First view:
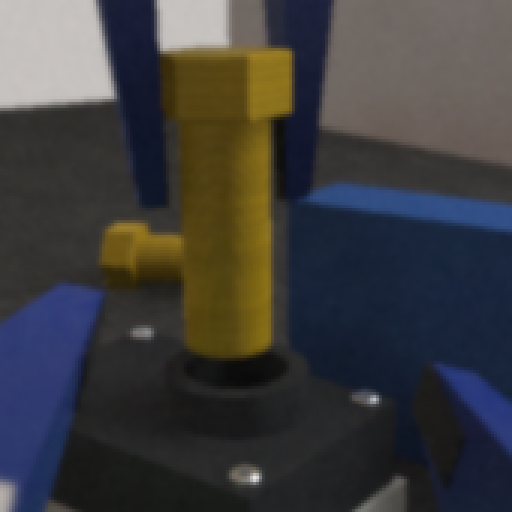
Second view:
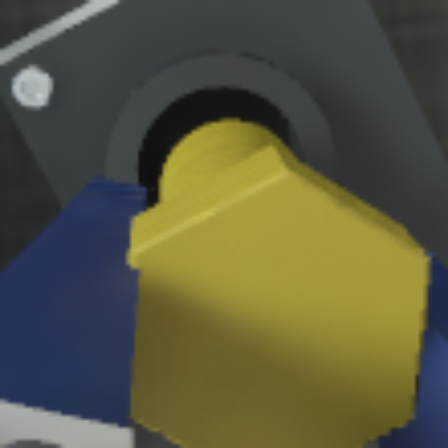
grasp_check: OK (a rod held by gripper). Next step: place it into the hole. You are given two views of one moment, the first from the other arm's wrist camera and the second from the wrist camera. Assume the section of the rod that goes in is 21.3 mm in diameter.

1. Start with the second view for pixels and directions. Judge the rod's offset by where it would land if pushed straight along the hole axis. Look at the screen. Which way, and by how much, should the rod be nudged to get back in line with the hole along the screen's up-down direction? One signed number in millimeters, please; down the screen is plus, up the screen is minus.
-2.0 mm
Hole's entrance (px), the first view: (236, 367)
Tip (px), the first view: (228, 341)
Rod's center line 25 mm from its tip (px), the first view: (226, 244)
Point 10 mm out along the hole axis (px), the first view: (235, 329)
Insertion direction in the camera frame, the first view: [0.02, 0.96, 0.29]
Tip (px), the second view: (231, 190)
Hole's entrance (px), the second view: (221, 169)
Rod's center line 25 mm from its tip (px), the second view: (242, 228)
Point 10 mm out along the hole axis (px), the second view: (224, 182)
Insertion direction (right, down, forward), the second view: [-0.04, -0.16, 0.99]
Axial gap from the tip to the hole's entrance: 6.2 mm
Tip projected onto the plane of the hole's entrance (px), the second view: (228, 182)
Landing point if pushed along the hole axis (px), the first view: (228, 365)
